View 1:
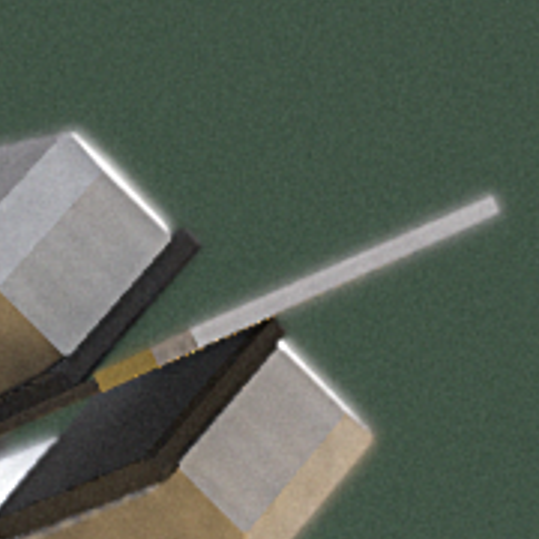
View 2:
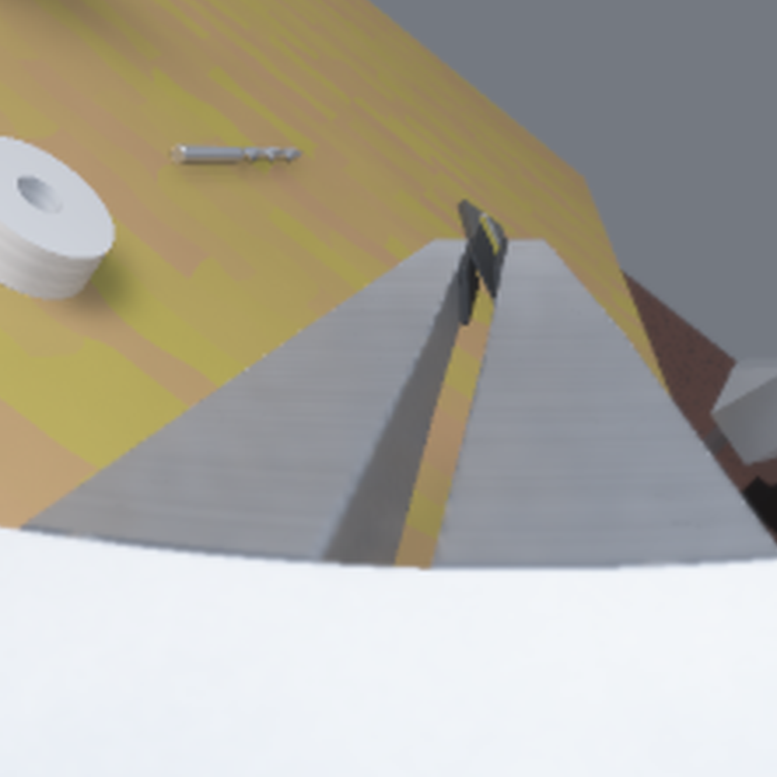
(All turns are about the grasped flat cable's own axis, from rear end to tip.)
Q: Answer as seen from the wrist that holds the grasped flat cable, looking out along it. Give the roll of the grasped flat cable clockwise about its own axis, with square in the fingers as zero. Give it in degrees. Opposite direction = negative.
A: -23
